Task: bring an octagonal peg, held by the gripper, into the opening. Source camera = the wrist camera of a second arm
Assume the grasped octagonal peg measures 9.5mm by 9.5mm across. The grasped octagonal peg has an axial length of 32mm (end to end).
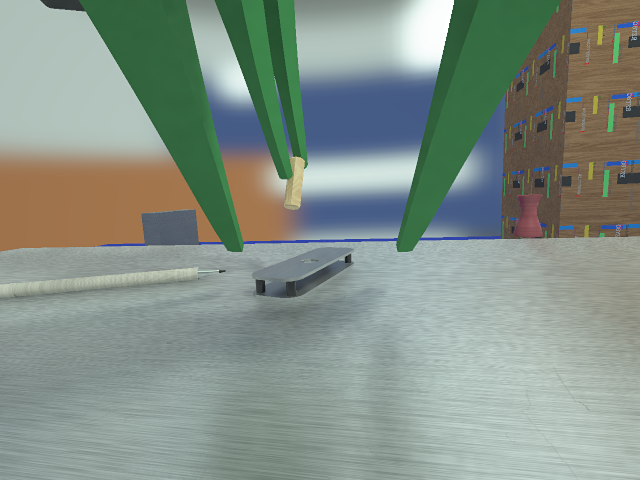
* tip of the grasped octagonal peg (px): (291, 207)
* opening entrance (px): (310, 260)
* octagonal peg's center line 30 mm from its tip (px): (296, 162)
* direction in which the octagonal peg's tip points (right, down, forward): [-0.09, 0.98, -0.18]
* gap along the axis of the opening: 32.9 mm
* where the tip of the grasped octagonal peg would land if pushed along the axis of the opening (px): (294, 259)
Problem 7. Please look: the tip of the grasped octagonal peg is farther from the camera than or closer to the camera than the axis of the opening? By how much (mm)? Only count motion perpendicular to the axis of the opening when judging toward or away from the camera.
Unclear from this view: somewhere between 1.0 mm closer and 12.0 mm farther. I'd look again from closer, or from another side.
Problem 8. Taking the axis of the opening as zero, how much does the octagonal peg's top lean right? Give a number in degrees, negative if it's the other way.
9
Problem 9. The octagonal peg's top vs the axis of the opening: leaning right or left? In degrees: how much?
right, 9°
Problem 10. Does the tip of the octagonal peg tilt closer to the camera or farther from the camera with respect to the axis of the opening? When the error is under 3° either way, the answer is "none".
closer
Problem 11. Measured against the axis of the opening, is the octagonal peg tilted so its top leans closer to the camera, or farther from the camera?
farther
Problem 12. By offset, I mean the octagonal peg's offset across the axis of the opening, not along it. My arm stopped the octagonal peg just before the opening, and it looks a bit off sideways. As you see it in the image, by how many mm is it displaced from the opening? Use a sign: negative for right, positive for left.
+9.5 mm
